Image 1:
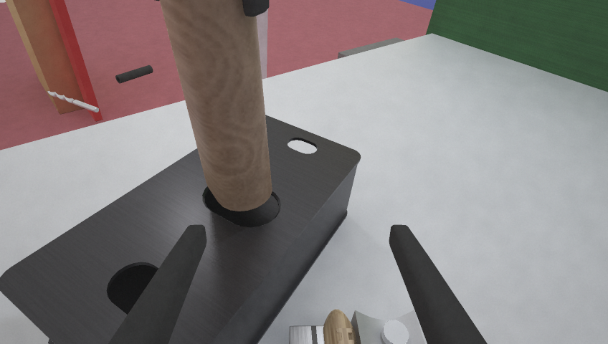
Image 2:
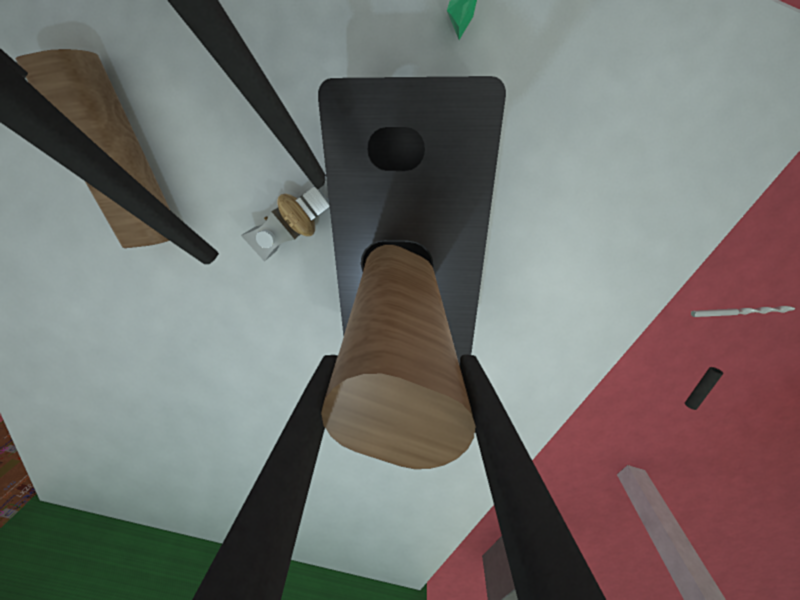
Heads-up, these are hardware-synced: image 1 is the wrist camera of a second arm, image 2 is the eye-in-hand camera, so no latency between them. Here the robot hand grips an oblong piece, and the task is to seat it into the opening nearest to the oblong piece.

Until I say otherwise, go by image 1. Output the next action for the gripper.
Swing the oblong piece's back end 6° right, pivoting on its tip. Turn it 25° counterclockwise, as seen from its back end. Shift the oblong piece 1.3 mm right and 2.7 mm toward the camera. Then push it straight in.

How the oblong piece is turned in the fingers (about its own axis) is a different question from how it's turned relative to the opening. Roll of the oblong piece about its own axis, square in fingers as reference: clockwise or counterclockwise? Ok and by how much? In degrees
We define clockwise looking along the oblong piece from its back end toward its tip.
clockwise, 25°
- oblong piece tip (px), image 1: (238, 183)
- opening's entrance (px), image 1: (241, 199)
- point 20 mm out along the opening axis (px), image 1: (240, 171)
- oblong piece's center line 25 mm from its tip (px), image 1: (231, 144)
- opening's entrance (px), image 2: (396, 265)
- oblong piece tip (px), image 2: (400, 273)
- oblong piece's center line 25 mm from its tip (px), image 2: (400, 291)
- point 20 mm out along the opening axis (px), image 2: (393, 279)
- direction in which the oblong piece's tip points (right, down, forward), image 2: [0.00, -0.43, 0.90]
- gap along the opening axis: 9.4 mm
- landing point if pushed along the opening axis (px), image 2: (401, 267)
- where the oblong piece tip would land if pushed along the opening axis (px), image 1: (239, 196)
